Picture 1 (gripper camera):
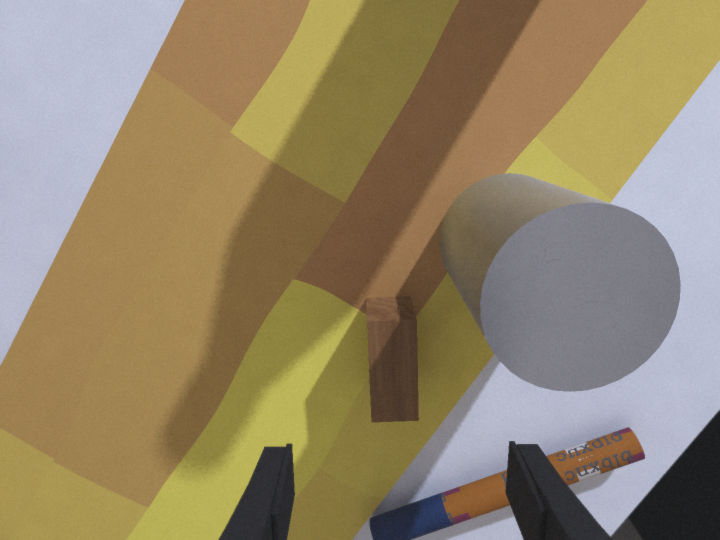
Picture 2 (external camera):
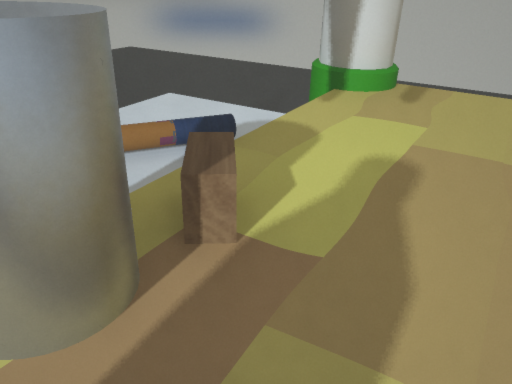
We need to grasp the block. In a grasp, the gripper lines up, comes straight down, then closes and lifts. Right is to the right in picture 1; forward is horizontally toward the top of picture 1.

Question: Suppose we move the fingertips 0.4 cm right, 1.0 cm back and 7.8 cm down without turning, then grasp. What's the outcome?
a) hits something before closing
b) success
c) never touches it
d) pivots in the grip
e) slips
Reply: c

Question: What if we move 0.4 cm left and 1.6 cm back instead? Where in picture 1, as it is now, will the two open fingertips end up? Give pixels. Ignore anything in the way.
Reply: [282, 517] and [490, 515]
